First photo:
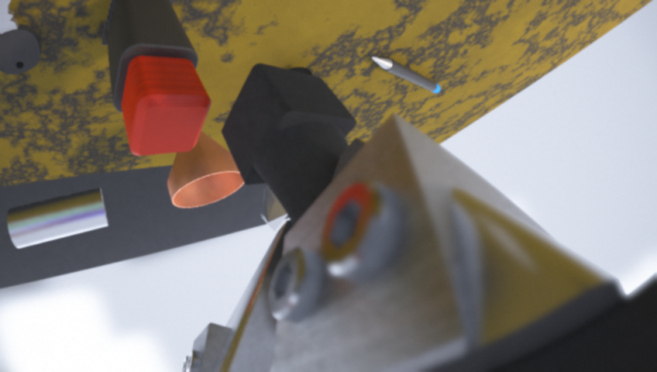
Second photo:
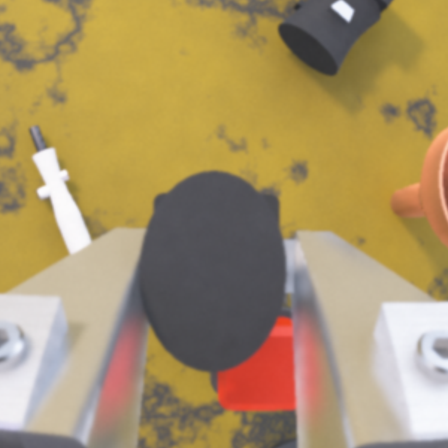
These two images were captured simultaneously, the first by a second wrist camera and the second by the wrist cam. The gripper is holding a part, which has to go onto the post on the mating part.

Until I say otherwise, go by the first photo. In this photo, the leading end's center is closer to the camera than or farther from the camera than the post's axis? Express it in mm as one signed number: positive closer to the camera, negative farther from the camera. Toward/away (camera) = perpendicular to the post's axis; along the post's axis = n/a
-9.6
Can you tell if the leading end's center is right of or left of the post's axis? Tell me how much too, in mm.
right, 26.5 mm
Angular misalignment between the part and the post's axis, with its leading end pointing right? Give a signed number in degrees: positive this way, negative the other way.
3
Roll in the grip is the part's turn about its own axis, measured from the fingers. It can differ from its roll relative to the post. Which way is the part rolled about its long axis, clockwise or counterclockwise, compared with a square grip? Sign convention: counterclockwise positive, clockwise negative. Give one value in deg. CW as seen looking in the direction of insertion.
0
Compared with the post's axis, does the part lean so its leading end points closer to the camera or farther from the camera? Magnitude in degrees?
farther, 2°
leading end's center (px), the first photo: x=271, y=104
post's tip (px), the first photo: x=171, y=131
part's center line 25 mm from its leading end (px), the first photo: x=315, y=173
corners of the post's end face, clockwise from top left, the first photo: x=147, y=107, x=207, y=107, x=191, y=151, x=138, y=156
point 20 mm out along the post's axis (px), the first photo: x=197, y=195
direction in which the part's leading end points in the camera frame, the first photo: [-0.50, -0.78, 0.38]
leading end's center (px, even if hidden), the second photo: x=216, y=251
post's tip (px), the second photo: x=262, y=370
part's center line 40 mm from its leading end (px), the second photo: x=213, y=267
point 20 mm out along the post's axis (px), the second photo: x=269, y=392
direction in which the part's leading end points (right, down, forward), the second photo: [0.07, -0.04, 1.00]
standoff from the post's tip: 0.9 mm
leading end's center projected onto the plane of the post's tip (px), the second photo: x=216, y=251
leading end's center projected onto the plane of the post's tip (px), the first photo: x=270, y=102
